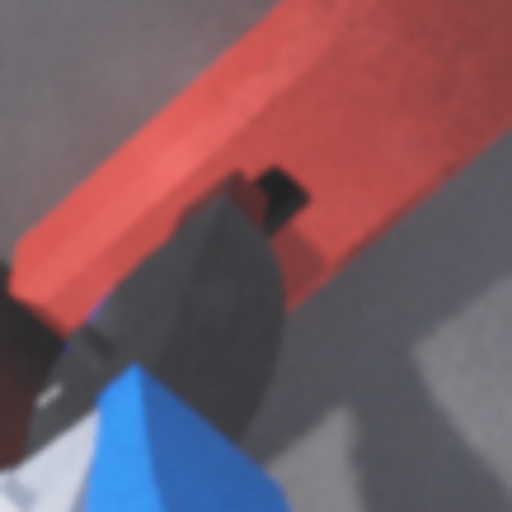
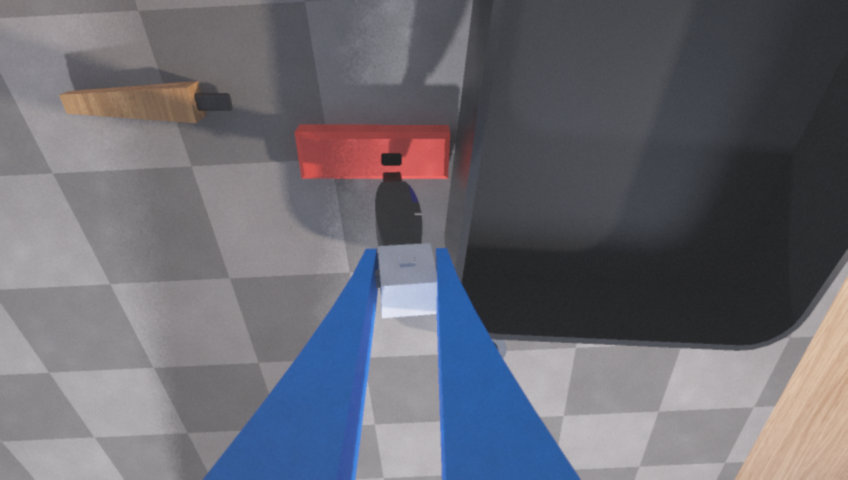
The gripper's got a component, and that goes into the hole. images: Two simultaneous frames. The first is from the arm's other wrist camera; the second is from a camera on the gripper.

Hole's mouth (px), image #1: (261, 209)
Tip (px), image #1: (223, 206)
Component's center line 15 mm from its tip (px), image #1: (182, 313)
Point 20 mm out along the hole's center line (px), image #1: (271, 361)
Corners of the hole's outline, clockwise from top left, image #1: (206, 219), (275, 160), (316, 198), (248, 257)
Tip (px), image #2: (391, 176)
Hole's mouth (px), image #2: (391, 159)
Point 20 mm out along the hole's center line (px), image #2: (388, 186)
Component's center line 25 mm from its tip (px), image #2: (398, 226)
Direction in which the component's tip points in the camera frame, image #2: [-0.13, -0.65, 0.75]
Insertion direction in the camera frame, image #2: [-0.02, -0.53, 0.85]
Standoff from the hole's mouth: 4 mm
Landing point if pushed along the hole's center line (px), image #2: (392, 170)
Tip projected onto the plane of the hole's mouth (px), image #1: (222, 175)
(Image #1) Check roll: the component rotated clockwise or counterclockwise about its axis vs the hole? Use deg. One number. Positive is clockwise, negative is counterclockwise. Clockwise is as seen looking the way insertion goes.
1.1
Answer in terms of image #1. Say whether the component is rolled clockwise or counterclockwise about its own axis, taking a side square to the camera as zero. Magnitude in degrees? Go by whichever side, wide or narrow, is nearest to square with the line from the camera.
28.4° clockwise
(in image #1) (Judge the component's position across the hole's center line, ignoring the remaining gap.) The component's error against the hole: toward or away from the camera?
Toward
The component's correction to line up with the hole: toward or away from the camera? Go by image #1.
Away
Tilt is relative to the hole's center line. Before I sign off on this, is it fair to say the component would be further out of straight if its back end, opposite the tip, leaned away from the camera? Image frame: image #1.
No
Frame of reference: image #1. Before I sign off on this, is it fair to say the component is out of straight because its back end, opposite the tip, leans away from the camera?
No
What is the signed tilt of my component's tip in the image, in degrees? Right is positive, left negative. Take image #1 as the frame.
10.8°
